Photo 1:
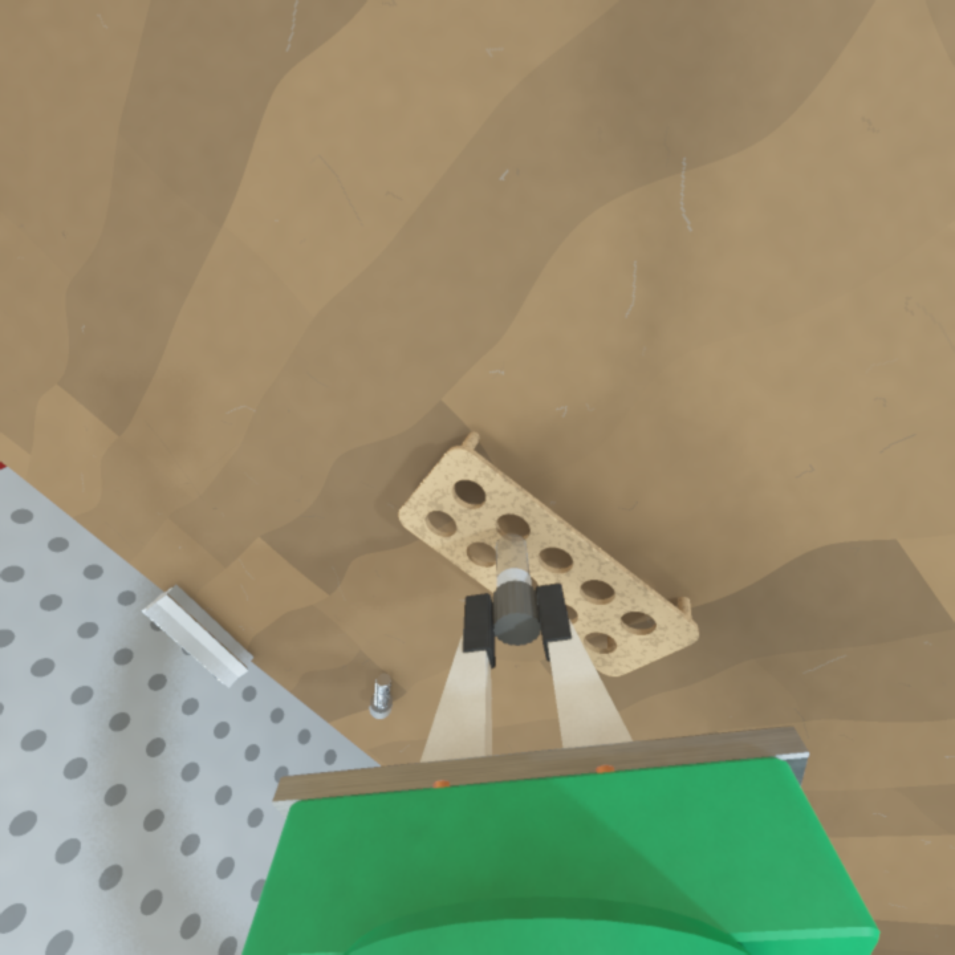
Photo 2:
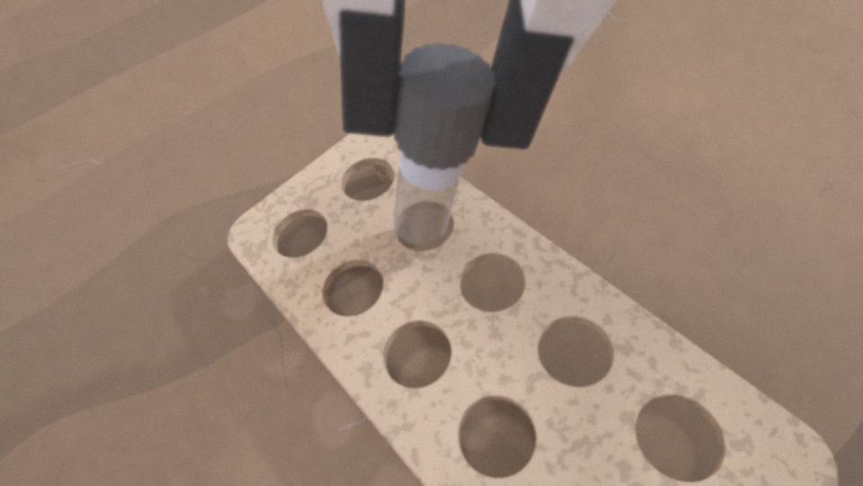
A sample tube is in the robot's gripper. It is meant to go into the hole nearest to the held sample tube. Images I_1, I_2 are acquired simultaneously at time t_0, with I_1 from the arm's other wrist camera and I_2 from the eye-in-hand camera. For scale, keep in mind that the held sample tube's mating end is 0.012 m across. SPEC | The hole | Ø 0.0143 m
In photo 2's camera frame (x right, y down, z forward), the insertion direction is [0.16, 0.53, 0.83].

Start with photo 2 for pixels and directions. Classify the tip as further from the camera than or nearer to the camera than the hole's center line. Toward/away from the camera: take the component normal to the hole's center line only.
Nearer
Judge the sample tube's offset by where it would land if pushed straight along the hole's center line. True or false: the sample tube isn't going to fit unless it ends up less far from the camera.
False
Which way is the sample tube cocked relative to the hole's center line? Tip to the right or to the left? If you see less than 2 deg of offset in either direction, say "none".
Left
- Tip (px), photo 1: (511,544)
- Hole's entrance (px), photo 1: (512,528)
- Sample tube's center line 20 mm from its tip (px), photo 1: (513,581)
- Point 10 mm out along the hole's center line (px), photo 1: (506,544)
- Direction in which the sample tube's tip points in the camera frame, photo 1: [0.02, -0.49, 0.87]
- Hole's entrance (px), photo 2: (424,225)
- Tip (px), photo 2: (419,224)
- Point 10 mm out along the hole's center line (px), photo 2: (416,200)
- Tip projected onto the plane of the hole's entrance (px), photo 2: (424,238)
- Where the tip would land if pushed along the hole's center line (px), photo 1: (514,535)
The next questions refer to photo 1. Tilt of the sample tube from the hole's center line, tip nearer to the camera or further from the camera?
Further
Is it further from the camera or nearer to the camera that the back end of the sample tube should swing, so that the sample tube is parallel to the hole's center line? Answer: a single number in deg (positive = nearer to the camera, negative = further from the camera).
-7
